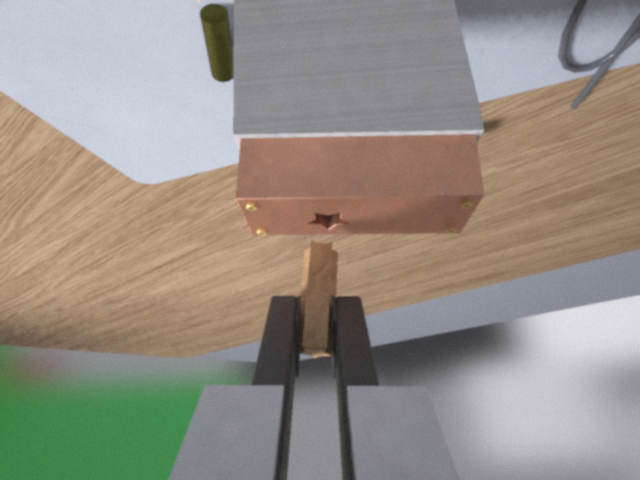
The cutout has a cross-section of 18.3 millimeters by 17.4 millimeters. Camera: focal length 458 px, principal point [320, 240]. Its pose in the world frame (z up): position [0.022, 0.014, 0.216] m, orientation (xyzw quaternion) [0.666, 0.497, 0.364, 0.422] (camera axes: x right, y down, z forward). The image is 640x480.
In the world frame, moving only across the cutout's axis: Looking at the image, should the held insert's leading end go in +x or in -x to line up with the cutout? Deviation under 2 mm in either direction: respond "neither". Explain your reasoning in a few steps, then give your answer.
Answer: Move right ≈ 2.8 mm, along [0.23, 0.97, 0.07]
Move away from the camera ≈ -4.8 mm, along [0.97, -0.23, 0.00]
x: 2.8 × 0.23 + -4.8 × 0.97 = -4.0 mm
Answer: -x

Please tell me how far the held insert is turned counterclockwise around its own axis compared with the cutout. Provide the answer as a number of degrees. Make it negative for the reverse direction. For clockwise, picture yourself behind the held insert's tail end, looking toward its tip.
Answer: -3

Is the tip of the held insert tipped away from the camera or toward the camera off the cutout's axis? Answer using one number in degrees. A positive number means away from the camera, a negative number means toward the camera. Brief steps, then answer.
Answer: Tip at [321, 247]
30 mm back along its center line: [317, 313]
If it were straight, that would be at [321, 316]
The difference has a component of 2.5 px toward the camera
At about 0.56 px/mm, that's 2.5 / 0.56 = 4.5 mm
Its tail end leans asin(4.5 / 30) = 9° that way, so its tip points away from the camera
Answer: 9

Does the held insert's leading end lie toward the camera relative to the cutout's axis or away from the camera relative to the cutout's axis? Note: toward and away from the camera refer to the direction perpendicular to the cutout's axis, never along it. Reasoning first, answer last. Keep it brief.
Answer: Tip at [321, 247], cutout at [328, 220]
Gap along the axis ≈ 10.5 mm
Pushed straight in, it lands at [321, 225]
Its miss has a component of 4.6 px away from the camera
Scale that way ≈ 0.95 px/mm
Offset = 4.6 / 0.95 = 4.8 mm
Answer: Away

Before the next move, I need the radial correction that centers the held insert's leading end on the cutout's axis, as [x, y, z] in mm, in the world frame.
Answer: [-4.1, 3.8, 0.2]

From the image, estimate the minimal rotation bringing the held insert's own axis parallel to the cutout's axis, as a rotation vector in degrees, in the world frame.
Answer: [-1, 9, 1]

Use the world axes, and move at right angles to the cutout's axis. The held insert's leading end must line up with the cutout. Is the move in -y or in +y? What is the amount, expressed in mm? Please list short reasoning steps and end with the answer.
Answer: Move right ≈ 2.8 mm, along [0.23, 0.97, 0.07]
Move away from the camera ≈ -4.8 mm, along [0.97, -0.23, 0.00]
y: 2.8 × 0.97 + -4.8 × -0.23 = 3.8 mm
Answer: +y, 3.8 mm

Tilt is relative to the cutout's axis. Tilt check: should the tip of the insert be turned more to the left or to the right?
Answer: left

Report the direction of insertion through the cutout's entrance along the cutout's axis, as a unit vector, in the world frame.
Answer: [0.01, 0.07, -1.00]

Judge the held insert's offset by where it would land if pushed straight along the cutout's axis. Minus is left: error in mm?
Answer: -2.8 mm
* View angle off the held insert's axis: 60 deg
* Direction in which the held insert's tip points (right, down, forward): [0.06, -0.86, 0.51]
